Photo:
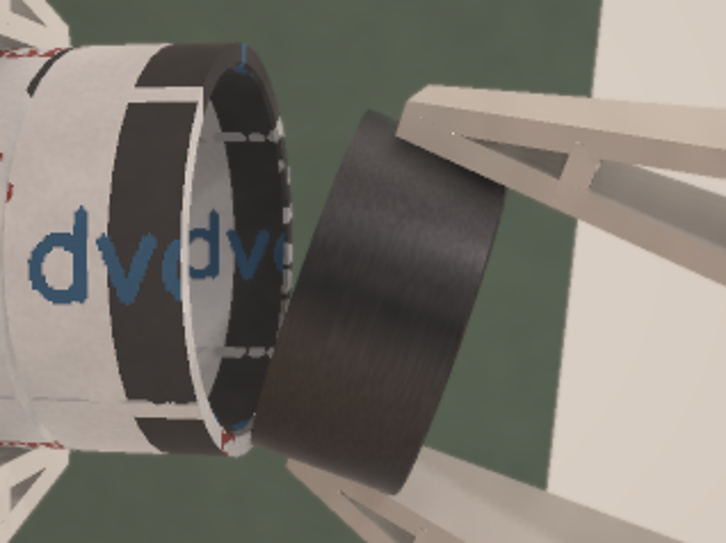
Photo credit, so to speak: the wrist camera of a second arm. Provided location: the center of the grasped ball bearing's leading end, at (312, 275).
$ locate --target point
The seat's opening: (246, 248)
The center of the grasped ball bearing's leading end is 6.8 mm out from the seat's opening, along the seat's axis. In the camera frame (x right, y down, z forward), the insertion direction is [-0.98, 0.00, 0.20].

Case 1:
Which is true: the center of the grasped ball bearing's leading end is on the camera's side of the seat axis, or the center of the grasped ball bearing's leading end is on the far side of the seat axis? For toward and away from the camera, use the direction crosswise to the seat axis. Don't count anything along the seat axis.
far side
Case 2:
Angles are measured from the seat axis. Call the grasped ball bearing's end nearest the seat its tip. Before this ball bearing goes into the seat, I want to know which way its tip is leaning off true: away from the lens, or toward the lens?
Toward the lens
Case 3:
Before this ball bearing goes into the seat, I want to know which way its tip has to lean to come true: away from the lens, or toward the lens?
Away from the lens
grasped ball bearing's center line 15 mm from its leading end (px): (441, 321)
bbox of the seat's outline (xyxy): [190, 66, 287, 431]
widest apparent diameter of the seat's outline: 365 px
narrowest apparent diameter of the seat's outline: 97 px
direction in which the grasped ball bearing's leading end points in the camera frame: [-0.94, -0.33, 0.07]
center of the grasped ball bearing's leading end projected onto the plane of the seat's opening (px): (252, 275)
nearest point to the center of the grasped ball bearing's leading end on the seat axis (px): (307, 248)
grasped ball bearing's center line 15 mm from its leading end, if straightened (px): (448, 277)
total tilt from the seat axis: 20°
